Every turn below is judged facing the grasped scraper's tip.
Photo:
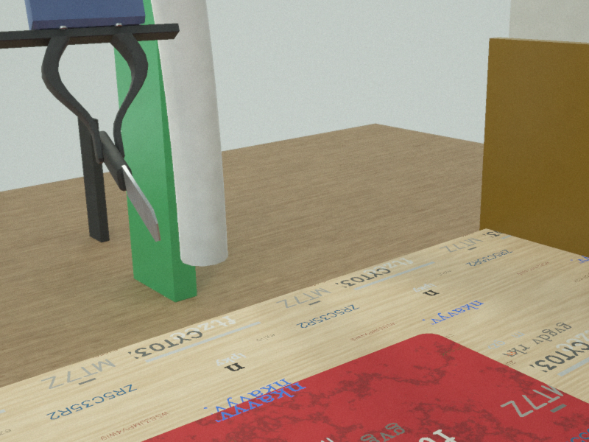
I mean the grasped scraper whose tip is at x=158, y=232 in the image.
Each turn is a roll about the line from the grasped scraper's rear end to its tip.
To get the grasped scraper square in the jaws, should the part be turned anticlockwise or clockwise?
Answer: clockwise
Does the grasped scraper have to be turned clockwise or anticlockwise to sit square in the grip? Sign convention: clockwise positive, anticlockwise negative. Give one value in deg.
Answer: 6.9
